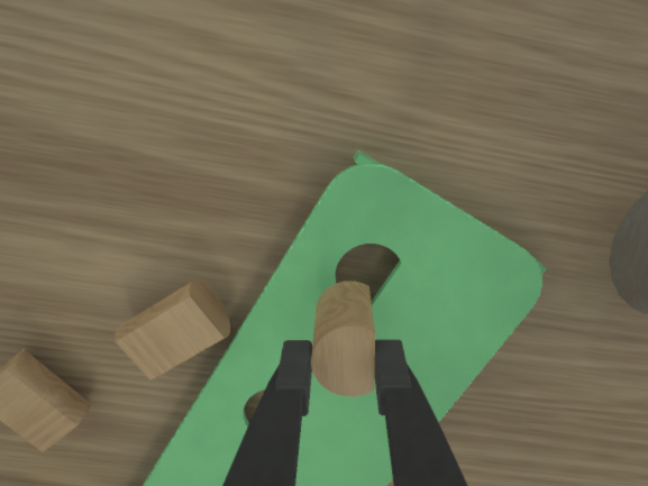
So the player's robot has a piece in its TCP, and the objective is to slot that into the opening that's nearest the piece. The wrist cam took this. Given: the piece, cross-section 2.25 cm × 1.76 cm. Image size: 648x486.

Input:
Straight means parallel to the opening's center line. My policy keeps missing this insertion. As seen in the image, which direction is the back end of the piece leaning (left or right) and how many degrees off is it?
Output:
Left, 2 degrees
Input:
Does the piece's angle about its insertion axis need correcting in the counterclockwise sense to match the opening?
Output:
No.
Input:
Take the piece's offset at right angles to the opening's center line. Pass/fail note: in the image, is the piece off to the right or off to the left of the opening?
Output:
Off to the left
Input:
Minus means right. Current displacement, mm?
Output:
9 mm
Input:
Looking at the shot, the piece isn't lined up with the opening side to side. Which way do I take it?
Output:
Right
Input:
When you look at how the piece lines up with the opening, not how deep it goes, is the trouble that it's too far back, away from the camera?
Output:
Yes
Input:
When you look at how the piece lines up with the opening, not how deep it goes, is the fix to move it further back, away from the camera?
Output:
No
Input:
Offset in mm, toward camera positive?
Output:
-8 mm
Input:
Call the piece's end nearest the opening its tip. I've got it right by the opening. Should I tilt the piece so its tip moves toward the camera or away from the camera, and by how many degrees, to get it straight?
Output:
Tip toward the camera, 2°
